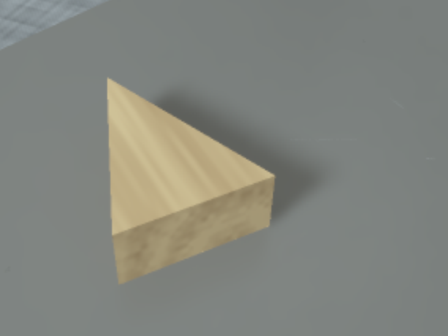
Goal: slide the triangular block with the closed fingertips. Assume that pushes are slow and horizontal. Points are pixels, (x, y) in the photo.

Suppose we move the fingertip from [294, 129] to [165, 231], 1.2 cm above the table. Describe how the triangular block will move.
It slides, and turns clockwise by about 60° (seen from above).

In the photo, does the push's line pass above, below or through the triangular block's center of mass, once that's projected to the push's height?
Below it

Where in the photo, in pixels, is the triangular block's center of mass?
[163, 182]
